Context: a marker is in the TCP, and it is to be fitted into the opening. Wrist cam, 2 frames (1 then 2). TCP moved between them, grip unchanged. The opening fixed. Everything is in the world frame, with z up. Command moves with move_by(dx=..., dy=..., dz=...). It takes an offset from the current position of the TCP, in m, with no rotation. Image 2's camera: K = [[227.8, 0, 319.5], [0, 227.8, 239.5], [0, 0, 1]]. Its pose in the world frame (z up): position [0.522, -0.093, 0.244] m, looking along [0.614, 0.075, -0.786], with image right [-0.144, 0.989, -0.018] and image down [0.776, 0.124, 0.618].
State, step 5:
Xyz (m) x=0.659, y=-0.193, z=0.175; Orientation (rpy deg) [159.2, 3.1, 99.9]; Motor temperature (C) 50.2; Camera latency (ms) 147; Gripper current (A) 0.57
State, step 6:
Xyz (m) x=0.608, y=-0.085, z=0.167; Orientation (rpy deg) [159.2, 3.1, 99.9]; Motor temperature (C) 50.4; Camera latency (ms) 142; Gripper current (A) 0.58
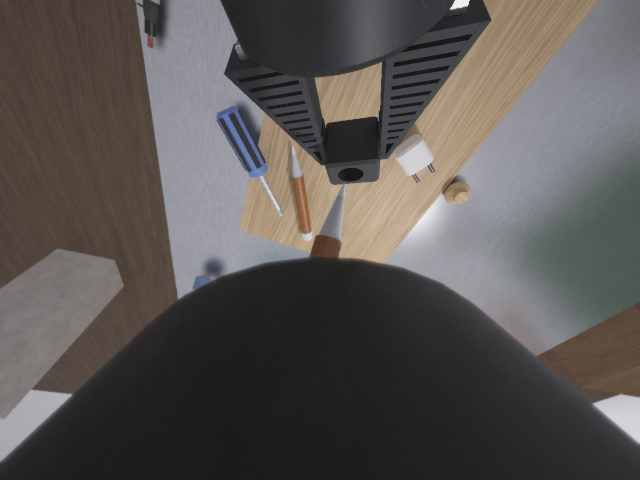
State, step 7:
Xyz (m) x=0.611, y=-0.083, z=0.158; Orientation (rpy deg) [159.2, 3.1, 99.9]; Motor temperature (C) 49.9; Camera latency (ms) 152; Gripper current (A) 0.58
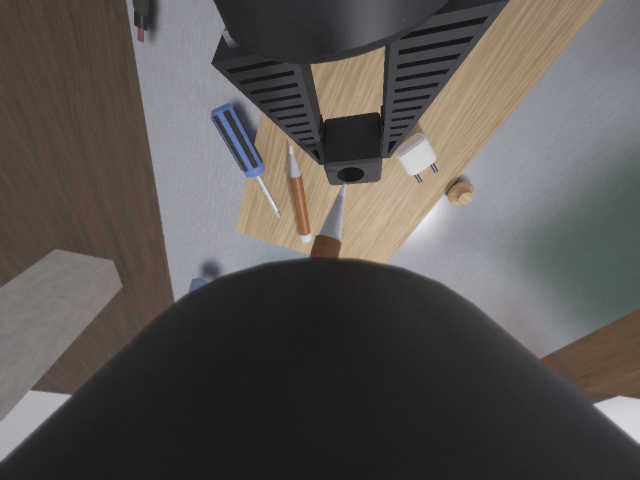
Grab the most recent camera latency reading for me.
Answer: 152 ms
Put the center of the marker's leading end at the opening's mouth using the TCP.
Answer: move_by(dx=-0.003, dy=0.004, dz=-0.008)
